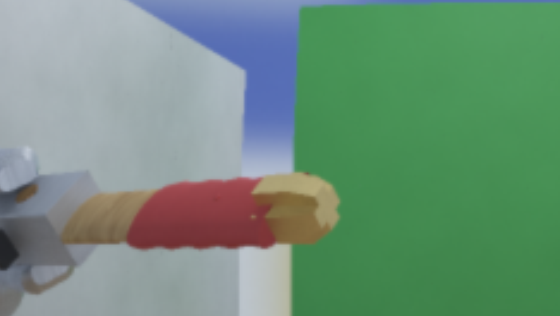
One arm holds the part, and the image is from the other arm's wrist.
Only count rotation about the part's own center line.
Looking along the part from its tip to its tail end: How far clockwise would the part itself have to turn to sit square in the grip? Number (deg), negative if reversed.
16
